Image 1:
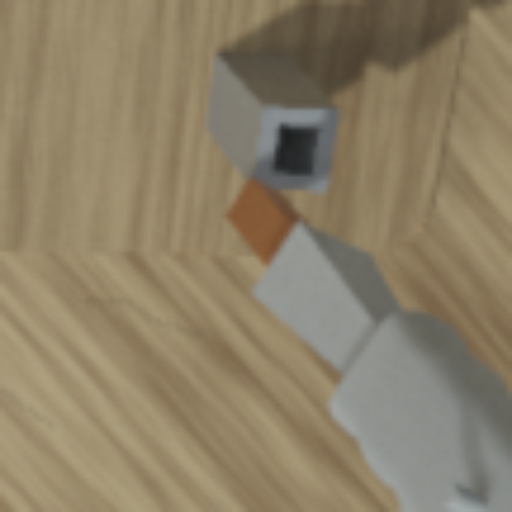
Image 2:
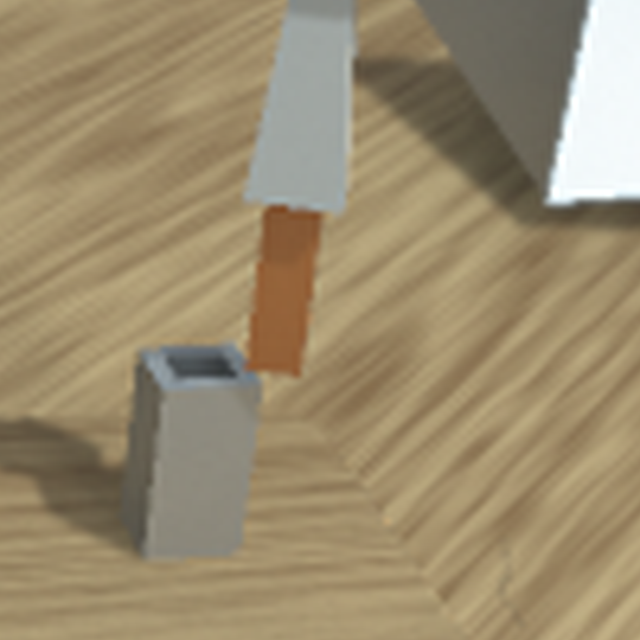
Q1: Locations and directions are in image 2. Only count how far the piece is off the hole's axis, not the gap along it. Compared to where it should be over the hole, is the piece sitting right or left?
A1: right

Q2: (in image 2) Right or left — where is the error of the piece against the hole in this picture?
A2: Right

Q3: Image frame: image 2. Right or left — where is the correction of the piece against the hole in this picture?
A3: Left

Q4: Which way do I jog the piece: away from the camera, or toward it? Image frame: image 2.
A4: away

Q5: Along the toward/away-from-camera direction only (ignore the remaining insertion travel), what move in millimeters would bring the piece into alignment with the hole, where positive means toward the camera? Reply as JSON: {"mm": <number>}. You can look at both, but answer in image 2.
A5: {"mm": -2.0}

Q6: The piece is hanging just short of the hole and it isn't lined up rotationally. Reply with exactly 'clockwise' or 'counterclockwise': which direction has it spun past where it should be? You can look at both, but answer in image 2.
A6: clockwise

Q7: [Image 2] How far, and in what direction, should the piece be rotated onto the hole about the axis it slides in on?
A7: 25 degrees counterclockwise

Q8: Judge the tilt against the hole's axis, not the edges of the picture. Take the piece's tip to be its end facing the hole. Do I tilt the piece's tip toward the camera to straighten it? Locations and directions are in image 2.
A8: No.
